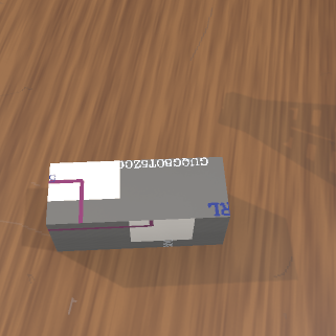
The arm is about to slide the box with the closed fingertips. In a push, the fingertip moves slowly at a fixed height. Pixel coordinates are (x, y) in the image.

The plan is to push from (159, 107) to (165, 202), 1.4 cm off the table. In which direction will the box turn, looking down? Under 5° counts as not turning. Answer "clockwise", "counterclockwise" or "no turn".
clockwise
